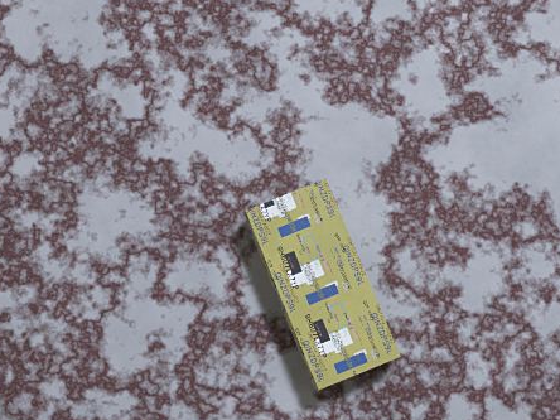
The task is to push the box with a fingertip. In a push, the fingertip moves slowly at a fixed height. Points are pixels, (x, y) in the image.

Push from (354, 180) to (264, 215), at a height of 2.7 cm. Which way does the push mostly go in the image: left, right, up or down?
left

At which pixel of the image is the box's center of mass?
(320, 285)

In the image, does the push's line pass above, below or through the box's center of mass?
Above it

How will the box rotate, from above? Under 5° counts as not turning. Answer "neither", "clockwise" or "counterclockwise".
counterclockwise
